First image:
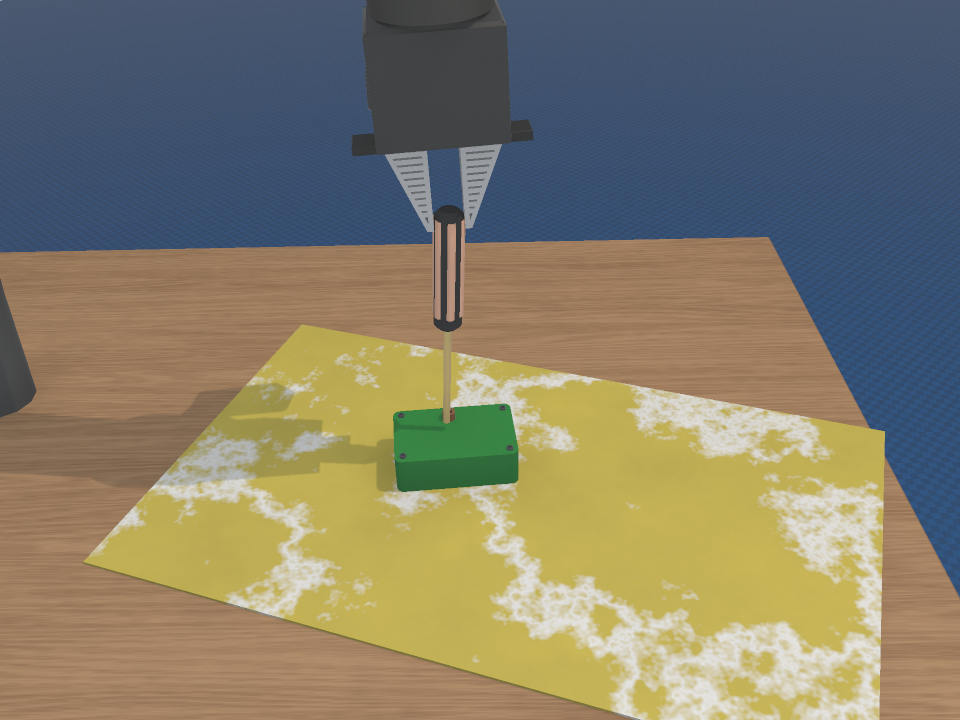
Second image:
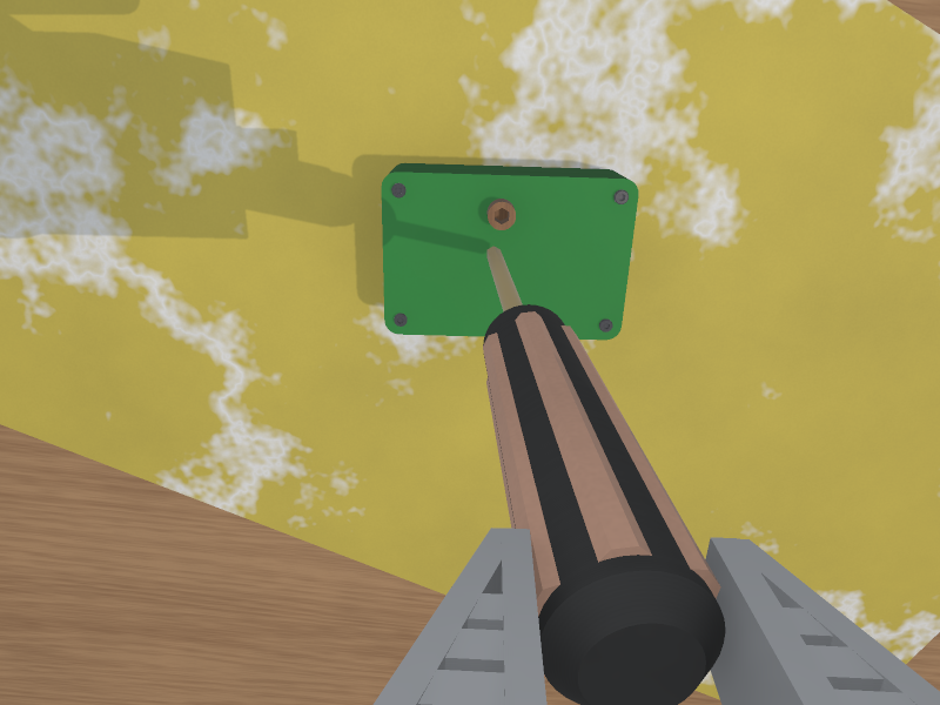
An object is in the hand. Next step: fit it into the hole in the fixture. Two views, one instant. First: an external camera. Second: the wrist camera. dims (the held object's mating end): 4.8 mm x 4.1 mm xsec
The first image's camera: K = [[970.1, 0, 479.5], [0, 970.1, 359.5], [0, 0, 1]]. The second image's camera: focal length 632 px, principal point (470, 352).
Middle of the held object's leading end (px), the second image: (493, 253)
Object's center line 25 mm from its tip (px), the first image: (446, 391)
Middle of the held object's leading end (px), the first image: (446, 421)
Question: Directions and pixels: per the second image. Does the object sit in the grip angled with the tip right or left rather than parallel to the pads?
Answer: Left
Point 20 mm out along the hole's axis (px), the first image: (447, 387)
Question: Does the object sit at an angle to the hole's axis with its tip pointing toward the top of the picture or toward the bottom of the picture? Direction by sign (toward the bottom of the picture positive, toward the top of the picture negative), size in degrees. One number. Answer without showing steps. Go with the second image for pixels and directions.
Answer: 0.0
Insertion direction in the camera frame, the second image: [0.00, -0.39, 0.92]
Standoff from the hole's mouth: 0.2 mm
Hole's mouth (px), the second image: (501, 216)
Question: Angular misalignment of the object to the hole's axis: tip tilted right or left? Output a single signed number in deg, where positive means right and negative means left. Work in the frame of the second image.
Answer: -2.9
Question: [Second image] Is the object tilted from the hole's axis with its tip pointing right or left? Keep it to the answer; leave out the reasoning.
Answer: Left
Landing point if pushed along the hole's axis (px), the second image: (493, 253)
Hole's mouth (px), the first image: (448, 411)
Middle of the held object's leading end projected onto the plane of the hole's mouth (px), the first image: (446, 422)
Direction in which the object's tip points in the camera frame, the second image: [-0.05, -0.38, 0.92]
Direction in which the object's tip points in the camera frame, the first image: [-0.03, 0.82, 0.56]
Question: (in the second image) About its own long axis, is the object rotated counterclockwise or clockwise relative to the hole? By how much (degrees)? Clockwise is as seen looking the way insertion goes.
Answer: 0.1° counterclockwise
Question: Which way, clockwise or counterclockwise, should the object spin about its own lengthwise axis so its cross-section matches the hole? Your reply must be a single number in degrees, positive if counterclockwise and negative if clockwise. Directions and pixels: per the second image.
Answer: -0.1
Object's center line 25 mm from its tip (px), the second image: (501, 274)
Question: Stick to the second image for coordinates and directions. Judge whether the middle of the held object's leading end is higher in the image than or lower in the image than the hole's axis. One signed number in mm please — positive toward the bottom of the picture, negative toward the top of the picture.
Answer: 11.5
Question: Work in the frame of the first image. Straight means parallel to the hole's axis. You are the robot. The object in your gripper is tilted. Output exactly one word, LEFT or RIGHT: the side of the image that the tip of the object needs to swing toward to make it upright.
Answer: RIGHT
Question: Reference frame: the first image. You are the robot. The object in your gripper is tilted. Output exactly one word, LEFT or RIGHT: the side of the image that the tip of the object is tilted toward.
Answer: LEFT
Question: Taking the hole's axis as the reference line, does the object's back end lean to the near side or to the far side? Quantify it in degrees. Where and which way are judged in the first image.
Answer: 0.2° to the far side
